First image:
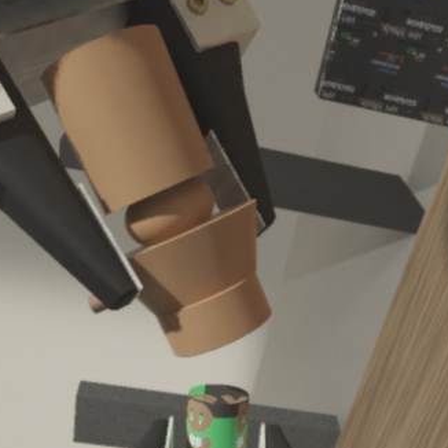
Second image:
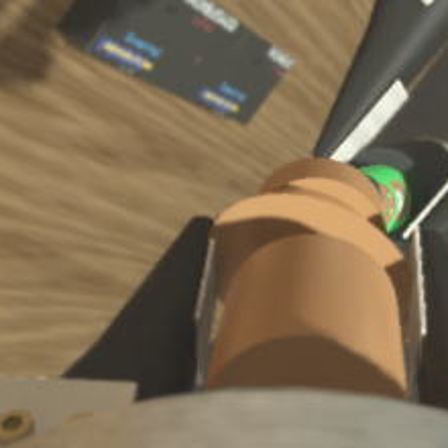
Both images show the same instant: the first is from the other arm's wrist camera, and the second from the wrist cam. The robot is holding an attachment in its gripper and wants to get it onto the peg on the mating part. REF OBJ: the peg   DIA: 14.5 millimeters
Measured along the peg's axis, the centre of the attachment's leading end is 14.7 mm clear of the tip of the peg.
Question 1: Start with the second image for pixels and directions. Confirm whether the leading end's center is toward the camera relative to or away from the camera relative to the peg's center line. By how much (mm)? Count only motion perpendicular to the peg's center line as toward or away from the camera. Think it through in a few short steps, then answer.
The second image: leading end at [317, 220], peg at [348, 209]
The first image: leading end at [222, 332], peg at [219, 393]
Let g be the gap along the axis, d the offset away from the second image's camera, and s the offset downward in the second image
s ≈ 0.0 mm
In the second image it looks 5.9 mm out along the axis: 0.39 g + 0.92 d = 5.9
In the first image it looks 13.9 mm out along the axis: 0.95 g + 0.28 d + 0.17 s = 13.9
Solving: g = 14.6 mm, d = 0.2 mm
Answer: away, 0.2 mm
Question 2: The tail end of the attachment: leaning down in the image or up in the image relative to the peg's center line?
down
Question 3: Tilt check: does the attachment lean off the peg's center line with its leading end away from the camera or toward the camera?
away
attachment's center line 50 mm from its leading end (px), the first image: [125, 113]
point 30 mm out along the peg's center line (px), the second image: [281, 233]
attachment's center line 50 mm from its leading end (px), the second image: [307, 373]
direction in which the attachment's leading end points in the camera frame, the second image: [-0.03, -0.35, 0.93]
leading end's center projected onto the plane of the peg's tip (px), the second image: [347, 209]
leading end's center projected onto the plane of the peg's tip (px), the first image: [219, 393]
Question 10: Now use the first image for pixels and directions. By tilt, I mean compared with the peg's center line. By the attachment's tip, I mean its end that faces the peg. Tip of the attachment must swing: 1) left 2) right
1
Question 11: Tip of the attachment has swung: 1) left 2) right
2
